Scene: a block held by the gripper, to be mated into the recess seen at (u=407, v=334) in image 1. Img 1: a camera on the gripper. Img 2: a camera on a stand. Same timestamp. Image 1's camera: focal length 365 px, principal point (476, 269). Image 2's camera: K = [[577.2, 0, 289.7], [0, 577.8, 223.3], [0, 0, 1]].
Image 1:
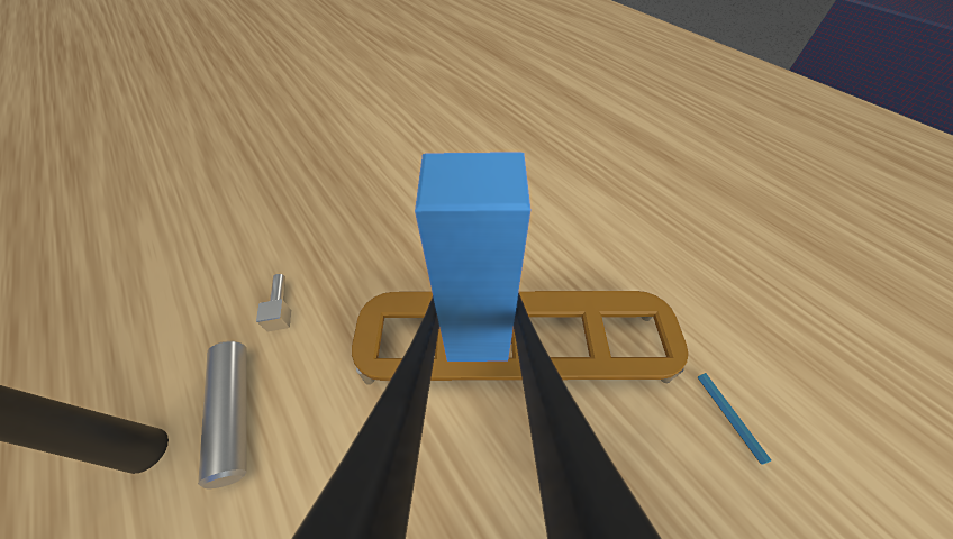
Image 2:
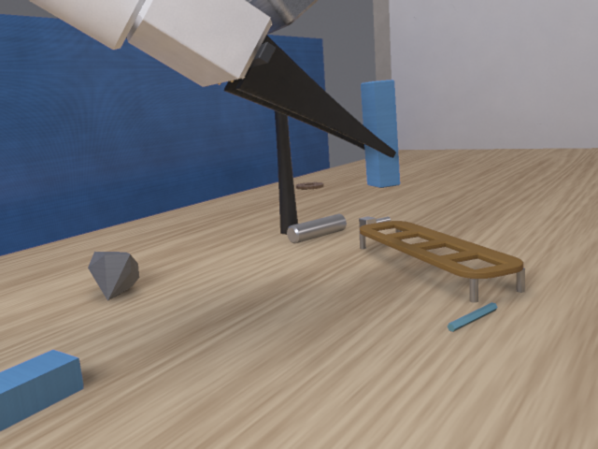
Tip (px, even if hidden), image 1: (477, 340)
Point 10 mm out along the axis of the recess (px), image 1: (404, 324)
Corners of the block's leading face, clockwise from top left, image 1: (451, 322), (503, 322), (505, 359), (450, 359)
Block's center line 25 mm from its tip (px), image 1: (476, 303)
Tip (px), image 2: (383, 185)
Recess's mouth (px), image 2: (390, 228)
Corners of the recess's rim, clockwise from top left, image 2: (369, 227), (394, 223), (411, 229), (386, 233)
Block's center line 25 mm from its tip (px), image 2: (381, 149)
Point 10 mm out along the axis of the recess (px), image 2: (389, 216)
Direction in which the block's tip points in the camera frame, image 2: [0.09, 0.97, 0.20]
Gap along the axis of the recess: 40.1 mm
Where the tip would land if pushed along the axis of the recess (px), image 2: (385, 241)
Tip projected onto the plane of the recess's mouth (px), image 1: (477, 381)

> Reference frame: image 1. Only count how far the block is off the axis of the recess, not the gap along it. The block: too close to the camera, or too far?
Too close

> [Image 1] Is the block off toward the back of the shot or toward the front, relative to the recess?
Toward the front

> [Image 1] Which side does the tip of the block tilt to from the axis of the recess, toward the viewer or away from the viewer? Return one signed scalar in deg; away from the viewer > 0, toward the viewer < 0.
1

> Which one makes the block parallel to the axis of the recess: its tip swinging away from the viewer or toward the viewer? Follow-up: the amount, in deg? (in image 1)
Toward, 1 deg

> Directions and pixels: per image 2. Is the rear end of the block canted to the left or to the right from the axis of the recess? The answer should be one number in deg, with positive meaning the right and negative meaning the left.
-1

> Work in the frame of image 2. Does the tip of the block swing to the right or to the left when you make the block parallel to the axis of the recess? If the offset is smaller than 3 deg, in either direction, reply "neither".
neither
